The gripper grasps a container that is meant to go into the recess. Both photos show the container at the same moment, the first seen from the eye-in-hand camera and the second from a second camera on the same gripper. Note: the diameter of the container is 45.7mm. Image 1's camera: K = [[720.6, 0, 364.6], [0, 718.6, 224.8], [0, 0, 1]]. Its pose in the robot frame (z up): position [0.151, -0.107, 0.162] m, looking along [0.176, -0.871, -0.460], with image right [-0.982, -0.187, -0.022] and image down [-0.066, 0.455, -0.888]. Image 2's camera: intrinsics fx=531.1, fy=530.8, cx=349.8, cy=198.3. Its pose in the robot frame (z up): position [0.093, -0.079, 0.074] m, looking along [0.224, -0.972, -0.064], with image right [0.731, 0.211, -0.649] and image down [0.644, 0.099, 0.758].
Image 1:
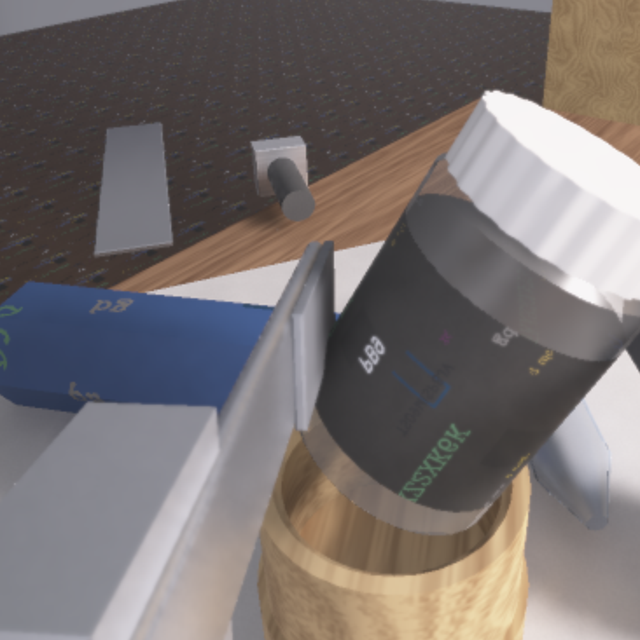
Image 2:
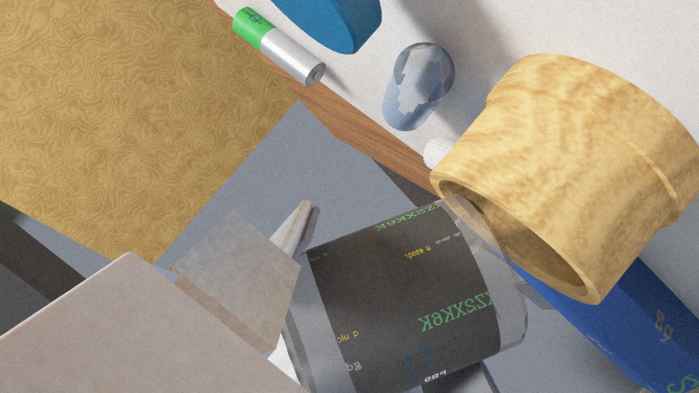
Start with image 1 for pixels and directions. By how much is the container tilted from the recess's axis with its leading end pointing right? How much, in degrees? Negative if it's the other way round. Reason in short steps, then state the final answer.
Leading end at (390, 442)
50 mm back along its center line: (523, 258)
If it were straight, that would be at (388, 230)
The difference has a component of 136.3 px right
At about 5.65 px/mm, that's 136.3 / 5.65 = 24.1 mm
Its back end leans asin(24.1 / 50) = 29° that way, so its leading end points left
=> -29
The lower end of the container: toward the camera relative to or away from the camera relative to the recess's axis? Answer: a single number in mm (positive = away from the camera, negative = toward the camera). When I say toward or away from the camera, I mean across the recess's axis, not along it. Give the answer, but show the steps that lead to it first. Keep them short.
Image 1: leading end at (390, 442), recess at (391, 470)
Image 2: leading end at (489, 265), recess at (508, 237)
Let g be the gap along the axis, d the offset away from image 1's camera, and s the offset to the right in image 1
s ≈ -0.1 mm
In image 1 it looks 5.5 mm out along the axis: 0.69 g + 0.72 d = 5.5
In image 2 it looks 9.6 mm out along the axis: 0.98 g + 0.18 d - 0.06 s = 9.6
Solving: g = 10.2 mm, d = -2.1 mm
=> -2.1
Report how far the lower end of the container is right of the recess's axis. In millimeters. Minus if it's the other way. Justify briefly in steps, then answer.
Leading end at (390, 442), recess at (391, 470)
Gap along the axis ≈ 10.2 mm
Pushed straight in, it lands at (390, 477)
Its miss has a component of 0.6 px left
Scale that way ≈ 4.64 px/mm
Offset = 0.6 / 4.64 = 0.1 mm
=> -0.1
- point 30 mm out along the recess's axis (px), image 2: (442, 316)
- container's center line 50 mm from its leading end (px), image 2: (326, 329)
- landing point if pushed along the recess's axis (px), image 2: (511, 238)
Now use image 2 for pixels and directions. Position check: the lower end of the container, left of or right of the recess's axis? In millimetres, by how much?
right, 0.8 mm
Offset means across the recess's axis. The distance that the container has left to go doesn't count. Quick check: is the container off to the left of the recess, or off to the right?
It's off to the right.
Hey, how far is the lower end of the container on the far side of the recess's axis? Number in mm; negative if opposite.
-2.0
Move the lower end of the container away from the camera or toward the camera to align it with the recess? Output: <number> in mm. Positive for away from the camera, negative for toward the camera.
2.0
